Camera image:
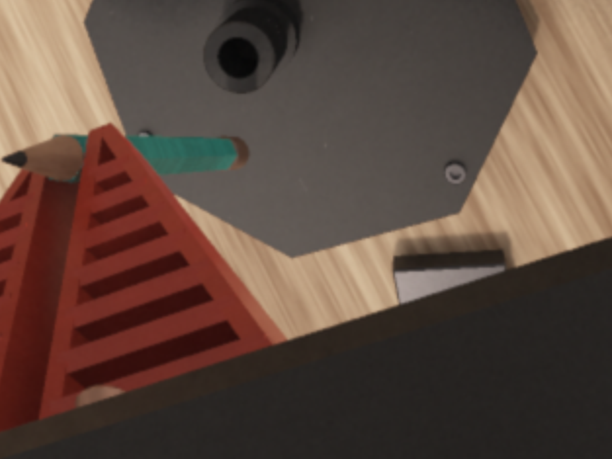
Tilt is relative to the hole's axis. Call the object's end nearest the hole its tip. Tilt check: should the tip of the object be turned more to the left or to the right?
left
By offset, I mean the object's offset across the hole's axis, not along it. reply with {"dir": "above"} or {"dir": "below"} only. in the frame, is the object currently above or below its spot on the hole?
{"dir": "below"}
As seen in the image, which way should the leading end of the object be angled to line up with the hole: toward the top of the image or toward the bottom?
top
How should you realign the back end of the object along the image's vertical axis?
Tilt it down
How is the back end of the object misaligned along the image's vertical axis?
Tilted up
